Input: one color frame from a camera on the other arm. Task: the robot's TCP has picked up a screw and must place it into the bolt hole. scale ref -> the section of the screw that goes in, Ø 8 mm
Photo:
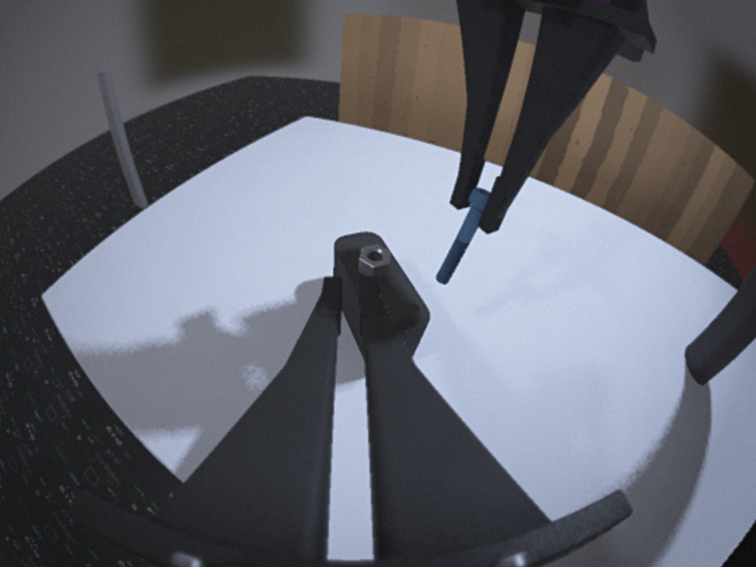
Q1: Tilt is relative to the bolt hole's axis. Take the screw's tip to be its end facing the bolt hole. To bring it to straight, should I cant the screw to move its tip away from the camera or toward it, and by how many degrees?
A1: Tip away from the camera, 8°
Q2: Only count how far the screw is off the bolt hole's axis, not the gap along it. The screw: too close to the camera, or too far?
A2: Too close
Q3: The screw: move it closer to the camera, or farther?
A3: Farther
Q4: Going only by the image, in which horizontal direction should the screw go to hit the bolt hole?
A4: Leftward
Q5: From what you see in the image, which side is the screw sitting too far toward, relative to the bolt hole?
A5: The right
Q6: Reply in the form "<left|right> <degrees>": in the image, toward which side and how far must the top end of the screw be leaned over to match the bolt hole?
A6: left 8
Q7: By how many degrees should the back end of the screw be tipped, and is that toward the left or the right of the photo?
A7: 8°, toward the left.
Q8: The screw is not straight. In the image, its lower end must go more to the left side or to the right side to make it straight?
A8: right
